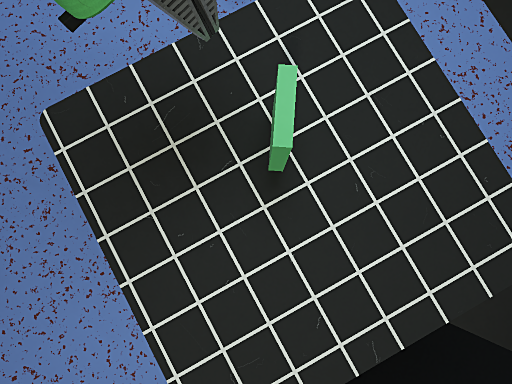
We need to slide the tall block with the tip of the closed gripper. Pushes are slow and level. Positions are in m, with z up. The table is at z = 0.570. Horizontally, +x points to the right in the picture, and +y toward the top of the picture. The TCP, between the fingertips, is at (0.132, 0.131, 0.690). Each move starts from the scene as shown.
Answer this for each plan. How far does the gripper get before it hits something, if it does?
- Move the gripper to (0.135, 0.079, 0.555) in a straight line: About 0.127 m
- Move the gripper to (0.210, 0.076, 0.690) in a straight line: All the way
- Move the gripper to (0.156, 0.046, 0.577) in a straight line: About 0.115 m
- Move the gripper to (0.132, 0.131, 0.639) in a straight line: All the way
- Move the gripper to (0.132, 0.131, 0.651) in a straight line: All the way
